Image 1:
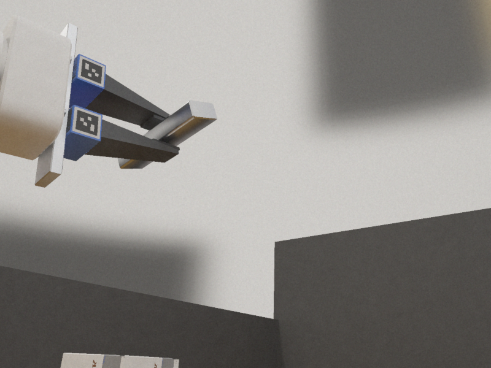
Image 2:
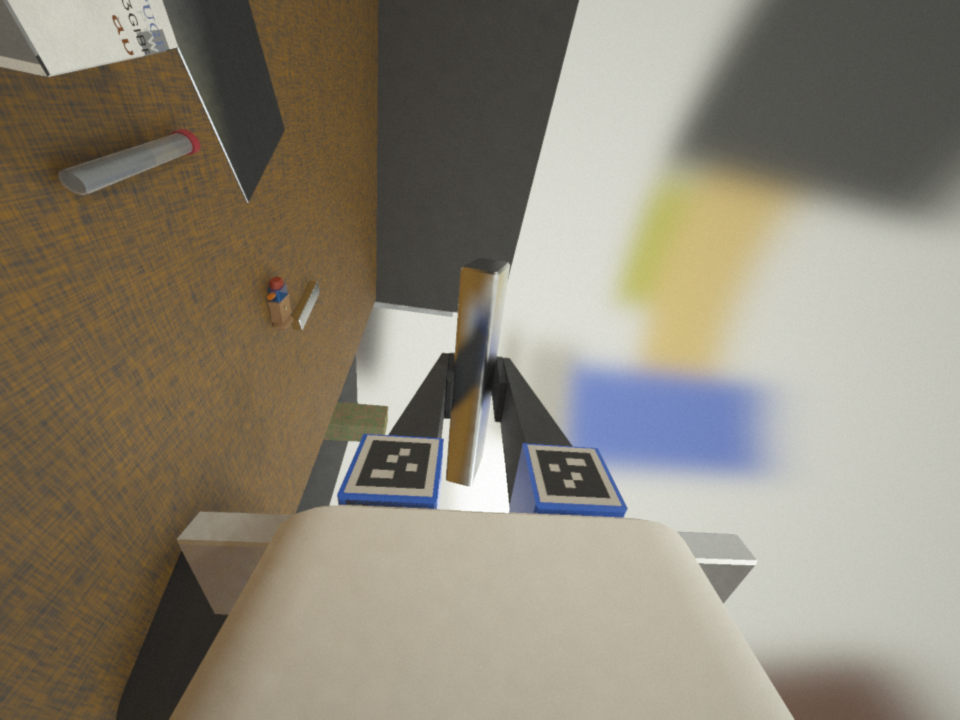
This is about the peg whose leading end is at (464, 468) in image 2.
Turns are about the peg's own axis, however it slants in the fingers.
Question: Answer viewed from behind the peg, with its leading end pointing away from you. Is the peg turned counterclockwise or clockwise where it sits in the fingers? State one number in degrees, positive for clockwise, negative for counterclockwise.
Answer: 16.3
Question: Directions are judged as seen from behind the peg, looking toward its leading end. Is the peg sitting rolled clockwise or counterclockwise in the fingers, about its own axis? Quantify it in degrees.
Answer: 16.3° clockwise
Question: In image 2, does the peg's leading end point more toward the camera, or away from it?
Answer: Away
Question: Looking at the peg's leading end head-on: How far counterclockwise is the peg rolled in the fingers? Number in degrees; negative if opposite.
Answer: 16.3
